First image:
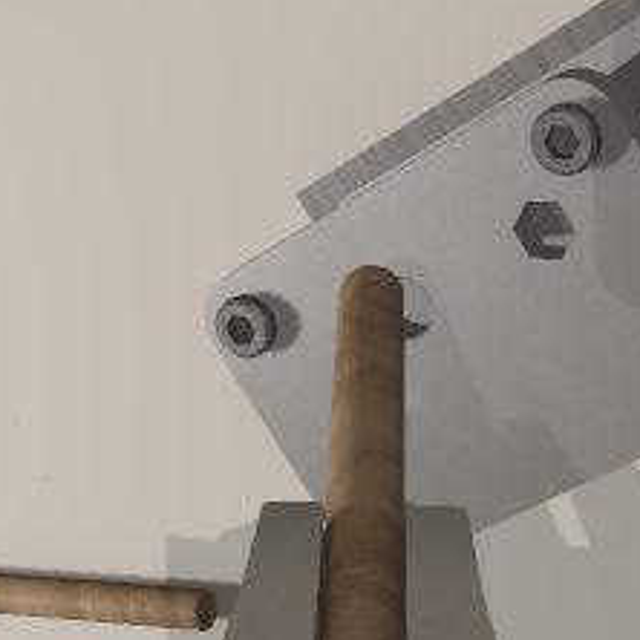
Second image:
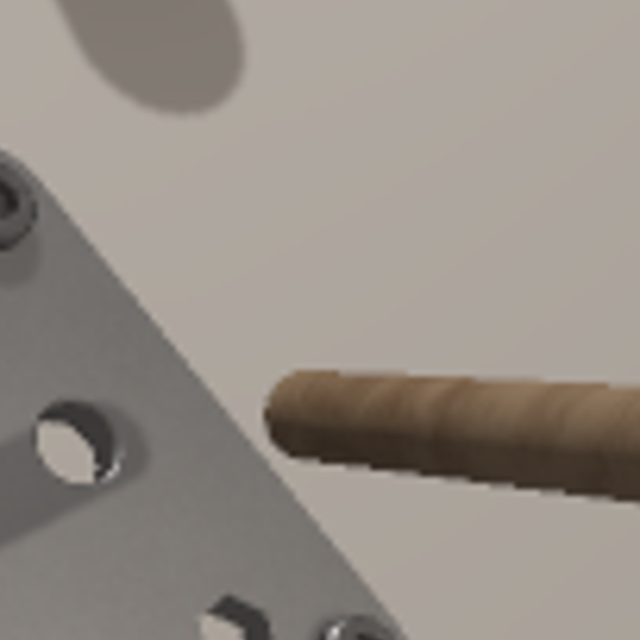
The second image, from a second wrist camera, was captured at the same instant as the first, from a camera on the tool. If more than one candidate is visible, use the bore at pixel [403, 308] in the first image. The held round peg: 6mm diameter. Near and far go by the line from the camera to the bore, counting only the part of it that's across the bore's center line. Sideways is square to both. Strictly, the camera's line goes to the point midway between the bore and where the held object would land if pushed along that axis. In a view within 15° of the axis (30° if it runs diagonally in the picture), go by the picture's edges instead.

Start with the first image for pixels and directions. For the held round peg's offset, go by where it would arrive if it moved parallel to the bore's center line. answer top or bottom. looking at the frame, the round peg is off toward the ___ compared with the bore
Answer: top
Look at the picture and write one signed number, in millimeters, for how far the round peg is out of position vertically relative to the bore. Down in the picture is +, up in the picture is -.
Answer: -3.0 mm
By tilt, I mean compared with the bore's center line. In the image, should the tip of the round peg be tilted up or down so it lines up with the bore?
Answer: down
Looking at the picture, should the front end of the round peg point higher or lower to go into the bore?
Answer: lower
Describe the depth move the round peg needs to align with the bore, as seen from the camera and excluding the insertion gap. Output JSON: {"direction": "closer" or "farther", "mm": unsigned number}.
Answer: {"direction": "farther", "mm": 8.8}
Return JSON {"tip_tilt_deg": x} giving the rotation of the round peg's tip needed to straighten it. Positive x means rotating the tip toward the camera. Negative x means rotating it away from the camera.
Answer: {"tip_tilt_deg": 16}
